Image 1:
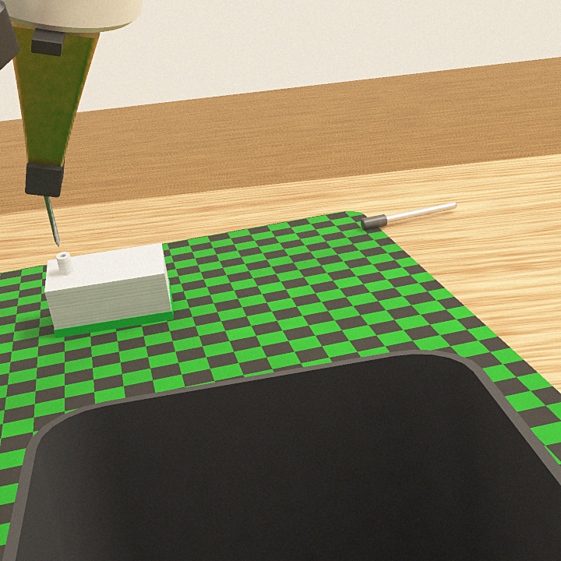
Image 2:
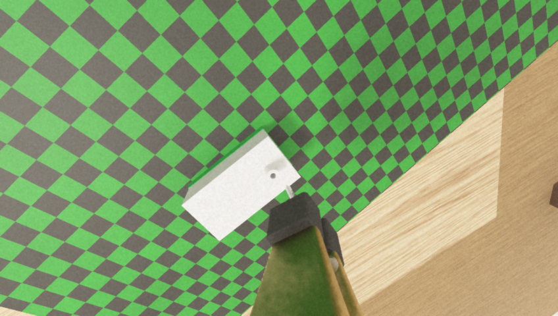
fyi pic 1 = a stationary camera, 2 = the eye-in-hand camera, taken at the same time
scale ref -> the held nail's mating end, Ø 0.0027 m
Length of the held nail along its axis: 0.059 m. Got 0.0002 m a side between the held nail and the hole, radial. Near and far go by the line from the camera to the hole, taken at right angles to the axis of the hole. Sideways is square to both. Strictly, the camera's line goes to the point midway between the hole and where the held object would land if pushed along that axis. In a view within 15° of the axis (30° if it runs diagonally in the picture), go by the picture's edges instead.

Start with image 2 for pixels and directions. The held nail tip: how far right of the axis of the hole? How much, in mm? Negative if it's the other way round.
4.1
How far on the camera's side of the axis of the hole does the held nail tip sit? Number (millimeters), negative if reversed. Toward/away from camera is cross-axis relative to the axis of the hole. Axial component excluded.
-7.6
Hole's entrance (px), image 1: (62, 255)
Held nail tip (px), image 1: (58, 247)
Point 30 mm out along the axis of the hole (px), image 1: (49, 202)
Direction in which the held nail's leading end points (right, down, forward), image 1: [0.08, 0.84, 0.54]
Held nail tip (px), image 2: (286, 185)
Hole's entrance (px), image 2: (273, 176)
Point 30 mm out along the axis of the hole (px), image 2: (284, 203)
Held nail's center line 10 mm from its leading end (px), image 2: (290, 193)
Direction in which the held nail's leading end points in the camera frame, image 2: [-0.17, -0.26, 0.95]
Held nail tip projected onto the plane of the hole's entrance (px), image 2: (286, 185)
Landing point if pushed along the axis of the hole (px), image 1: (58, 247)
